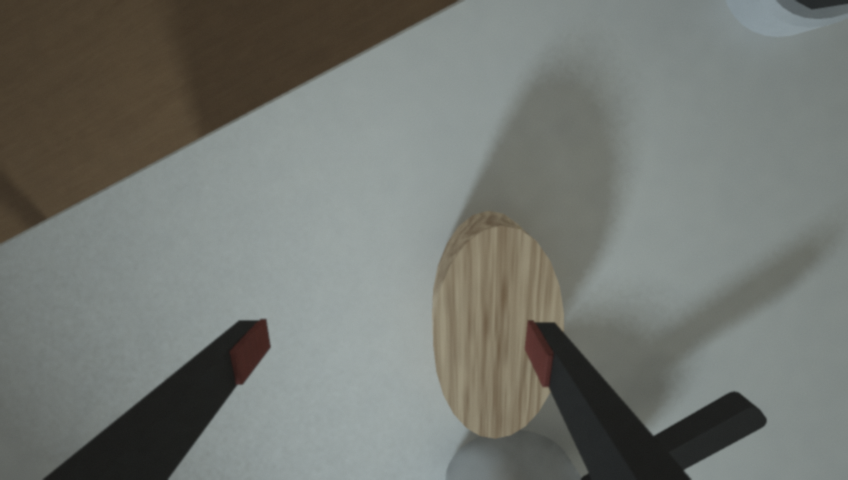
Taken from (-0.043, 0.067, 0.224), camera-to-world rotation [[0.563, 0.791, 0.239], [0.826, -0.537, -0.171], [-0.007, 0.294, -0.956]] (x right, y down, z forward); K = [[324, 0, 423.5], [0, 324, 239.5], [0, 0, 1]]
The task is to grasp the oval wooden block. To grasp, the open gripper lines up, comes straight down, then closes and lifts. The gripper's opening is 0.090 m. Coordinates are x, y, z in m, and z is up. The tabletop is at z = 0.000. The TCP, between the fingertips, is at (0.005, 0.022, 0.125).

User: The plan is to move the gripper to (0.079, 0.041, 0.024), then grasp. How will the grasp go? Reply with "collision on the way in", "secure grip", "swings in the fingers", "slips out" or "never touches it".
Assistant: secure grip

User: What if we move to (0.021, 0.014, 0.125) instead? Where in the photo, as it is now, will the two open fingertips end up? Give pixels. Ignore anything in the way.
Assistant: (283, 373) and (528, 375)

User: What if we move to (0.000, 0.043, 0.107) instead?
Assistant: (321, 271) and (552, 272)
